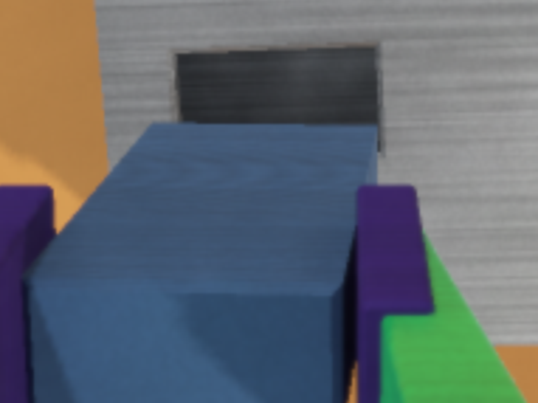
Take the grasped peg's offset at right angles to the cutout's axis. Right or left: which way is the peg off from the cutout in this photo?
It's off to the right.

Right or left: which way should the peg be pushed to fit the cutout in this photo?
It should be pushed to the left.

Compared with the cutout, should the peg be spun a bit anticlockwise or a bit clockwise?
anticlockwise

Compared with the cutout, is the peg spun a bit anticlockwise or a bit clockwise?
clockwise

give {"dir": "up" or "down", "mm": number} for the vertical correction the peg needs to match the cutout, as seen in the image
{"dir": "up", "mm": 2}

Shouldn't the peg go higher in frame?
Yes
